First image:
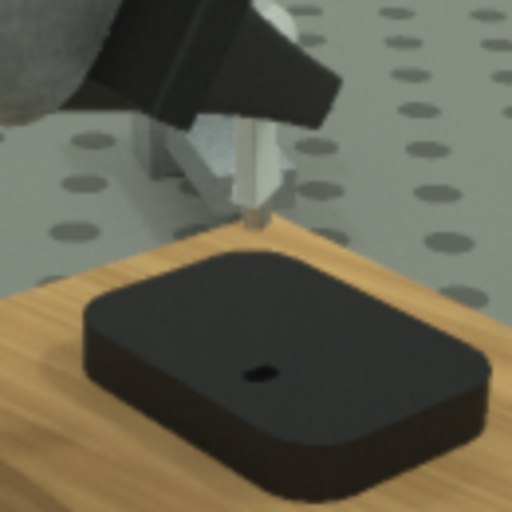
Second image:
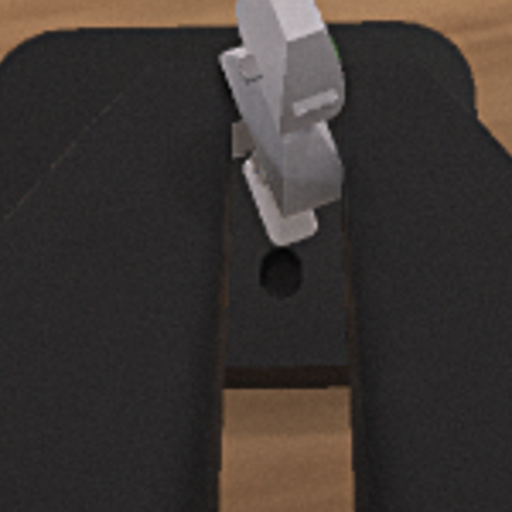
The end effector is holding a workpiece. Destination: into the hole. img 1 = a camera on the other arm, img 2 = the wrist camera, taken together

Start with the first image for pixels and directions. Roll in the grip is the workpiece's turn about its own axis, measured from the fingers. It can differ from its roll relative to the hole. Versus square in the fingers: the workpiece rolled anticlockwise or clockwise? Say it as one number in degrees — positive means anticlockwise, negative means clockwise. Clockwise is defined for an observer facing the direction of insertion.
21
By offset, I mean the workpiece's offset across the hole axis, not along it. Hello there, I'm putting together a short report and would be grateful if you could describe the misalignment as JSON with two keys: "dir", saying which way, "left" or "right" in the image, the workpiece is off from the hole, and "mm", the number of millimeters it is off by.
{"dir": "left", "mm": 1}
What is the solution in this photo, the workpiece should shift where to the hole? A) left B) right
B
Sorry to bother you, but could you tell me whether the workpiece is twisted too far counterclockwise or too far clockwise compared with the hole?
Counterclockwise
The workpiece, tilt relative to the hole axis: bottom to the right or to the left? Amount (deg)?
2° right
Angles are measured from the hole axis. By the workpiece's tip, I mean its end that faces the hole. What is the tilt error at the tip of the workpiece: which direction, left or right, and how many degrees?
Right, 2°
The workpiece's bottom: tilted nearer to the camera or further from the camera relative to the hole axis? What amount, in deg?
9° further
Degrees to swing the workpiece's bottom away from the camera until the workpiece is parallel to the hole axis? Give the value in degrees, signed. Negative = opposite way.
-9
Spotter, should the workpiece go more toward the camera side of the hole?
No
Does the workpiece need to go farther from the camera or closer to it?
Farther from the camera, by 3 mm.
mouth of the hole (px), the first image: (260, 373)
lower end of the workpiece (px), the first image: (257, 222)
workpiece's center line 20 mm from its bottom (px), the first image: (255, 102)
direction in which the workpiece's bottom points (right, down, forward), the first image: [0.03, 0.80, 0.60]
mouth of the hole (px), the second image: (281, 271)
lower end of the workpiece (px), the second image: (279, 210)
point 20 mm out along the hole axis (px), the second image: (268, 207)
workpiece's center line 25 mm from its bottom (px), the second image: (284, 135)
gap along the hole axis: 27 mm
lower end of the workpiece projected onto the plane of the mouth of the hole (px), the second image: (295, 298)
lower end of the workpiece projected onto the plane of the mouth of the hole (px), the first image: (251, 383)
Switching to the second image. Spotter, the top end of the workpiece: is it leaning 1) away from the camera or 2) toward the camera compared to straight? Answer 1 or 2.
2
